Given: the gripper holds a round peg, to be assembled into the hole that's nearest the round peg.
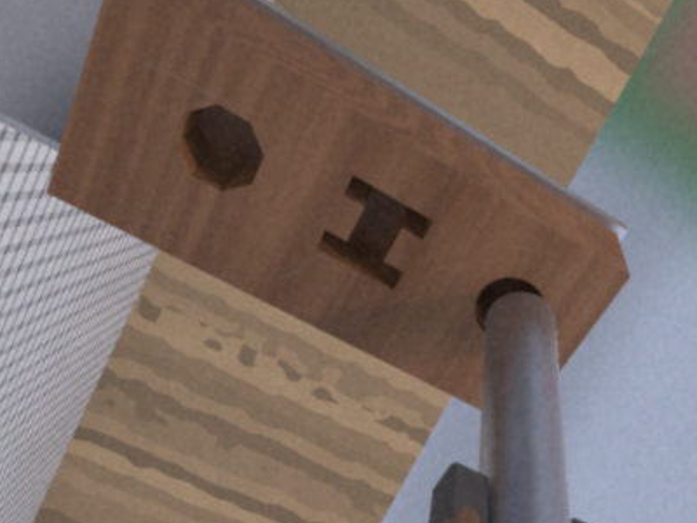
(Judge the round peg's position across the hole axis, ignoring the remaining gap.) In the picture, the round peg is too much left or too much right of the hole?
Too much right
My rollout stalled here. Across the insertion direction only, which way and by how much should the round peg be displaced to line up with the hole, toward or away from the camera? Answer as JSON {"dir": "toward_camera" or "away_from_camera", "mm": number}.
{"dir": "toward_camera", "mm": 2.5}
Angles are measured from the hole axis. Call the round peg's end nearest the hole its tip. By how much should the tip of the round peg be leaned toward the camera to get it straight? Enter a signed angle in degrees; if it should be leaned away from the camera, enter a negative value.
-5°
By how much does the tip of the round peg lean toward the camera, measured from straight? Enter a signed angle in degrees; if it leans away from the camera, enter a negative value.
5°
